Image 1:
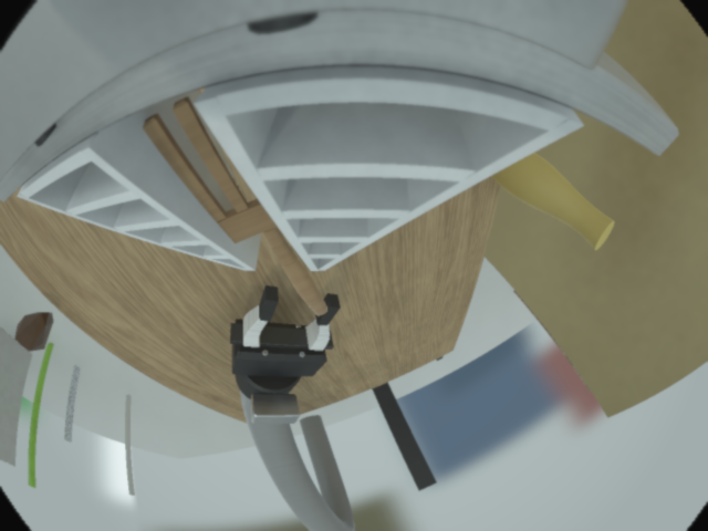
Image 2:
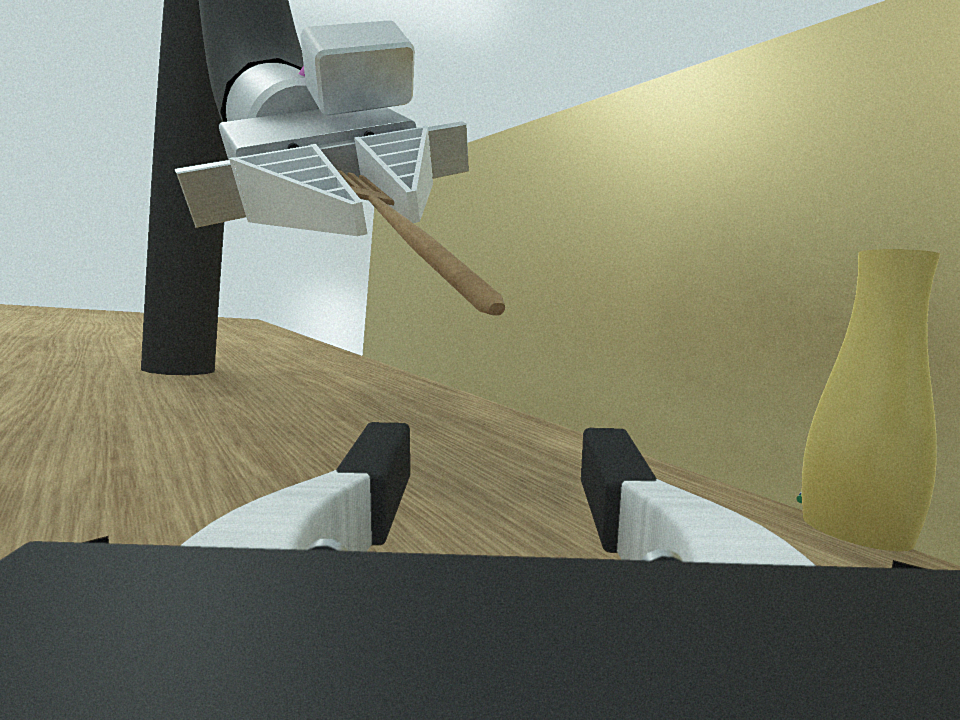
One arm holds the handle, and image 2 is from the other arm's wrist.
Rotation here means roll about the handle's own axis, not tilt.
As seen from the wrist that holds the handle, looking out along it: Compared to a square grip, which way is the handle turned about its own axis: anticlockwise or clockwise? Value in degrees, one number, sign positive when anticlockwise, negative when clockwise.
23
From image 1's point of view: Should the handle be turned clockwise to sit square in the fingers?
Yes
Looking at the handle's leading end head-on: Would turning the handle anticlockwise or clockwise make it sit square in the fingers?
Anticlockwise
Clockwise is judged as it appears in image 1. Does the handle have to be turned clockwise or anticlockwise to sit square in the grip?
Clockwise
